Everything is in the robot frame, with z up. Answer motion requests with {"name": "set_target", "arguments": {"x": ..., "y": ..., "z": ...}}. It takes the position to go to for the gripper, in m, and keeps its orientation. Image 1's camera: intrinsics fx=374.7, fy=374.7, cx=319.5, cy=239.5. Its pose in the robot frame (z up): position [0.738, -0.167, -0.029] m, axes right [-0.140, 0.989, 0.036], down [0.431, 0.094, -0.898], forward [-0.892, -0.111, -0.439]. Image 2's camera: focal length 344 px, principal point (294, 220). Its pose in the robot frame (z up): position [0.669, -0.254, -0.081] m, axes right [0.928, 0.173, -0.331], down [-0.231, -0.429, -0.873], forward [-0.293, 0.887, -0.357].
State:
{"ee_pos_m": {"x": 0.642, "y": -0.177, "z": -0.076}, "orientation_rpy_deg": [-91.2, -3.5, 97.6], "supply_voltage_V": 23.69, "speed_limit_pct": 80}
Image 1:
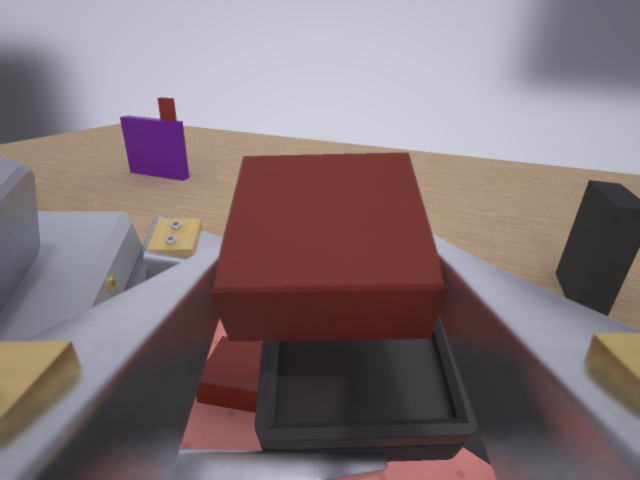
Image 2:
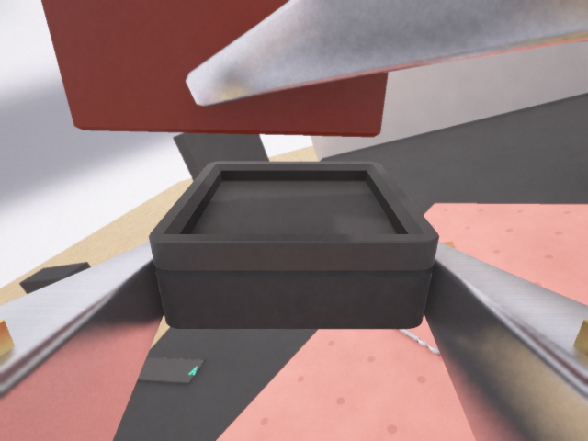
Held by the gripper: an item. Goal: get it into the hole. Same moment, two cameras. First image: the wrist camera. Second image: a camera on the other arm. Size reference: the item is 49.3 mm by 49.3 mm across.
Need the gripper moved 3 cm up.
{"name": "set_target", "arguments": {"x": 0.642, "y": -0.177, "z": -0.046}}
